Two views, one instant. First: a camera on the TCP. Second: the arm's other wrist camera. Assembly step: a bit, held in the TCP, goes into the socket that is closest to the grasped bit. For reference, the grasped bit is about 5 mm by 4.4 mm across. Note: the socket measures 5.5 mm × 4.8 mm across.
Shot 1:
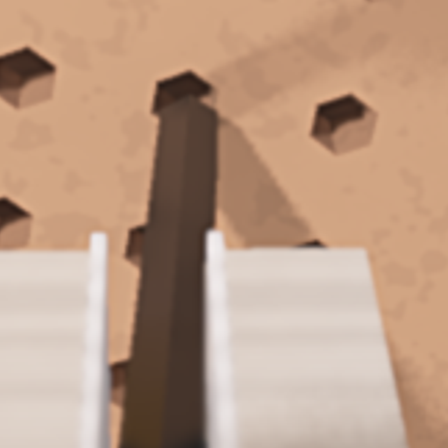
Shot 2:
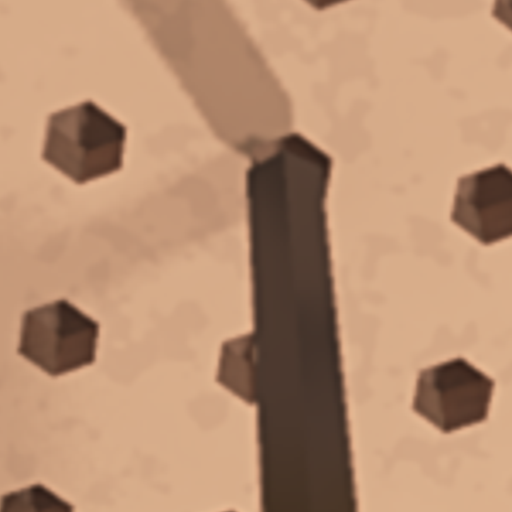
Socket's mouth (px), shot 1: (184, 101)
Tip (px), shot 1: (189, 125)
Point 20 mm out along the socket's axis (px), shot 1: (190, 248)
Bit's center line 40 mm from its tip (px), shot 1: (167, 413)
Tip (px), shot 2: (284, 185)
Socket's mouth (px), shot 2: (290, 174)
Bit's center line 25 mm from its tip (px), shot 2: (303, 449)
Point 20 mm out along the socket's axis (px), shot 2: (284, 326)
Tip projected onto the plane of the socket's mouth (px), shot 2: (284, 166)
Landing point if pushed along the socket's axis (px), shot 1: (188, 107)
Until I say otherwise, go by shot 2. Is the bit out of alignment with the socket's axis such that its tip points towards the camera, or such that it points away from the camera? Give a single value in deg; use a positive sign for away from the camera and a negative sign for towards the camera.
-7
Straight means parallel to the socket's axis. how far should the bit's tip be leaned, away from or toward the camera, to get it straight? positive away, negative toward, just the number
+7°
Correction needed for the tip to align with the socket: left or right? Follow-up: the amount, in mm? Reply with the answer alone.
Right, 0.3 mm
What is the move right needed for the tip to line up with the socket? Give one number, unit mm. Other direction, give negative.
0.3
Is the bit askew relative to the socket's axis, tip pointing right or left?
Left
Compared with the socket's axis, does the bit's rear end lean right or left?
Right
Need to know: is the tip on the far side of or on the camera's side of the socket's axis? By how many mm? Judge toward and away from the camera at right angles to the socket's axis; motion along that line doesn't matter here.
Camera's side, 0.4 mm
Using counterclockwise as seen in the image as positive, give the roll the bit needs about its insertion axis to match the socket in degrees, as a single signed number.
-10
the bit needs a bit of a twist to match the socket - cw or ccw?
cw
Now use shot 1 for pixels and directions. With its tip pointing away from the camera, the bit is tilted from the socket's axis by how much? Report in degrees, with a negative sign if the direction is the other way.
7
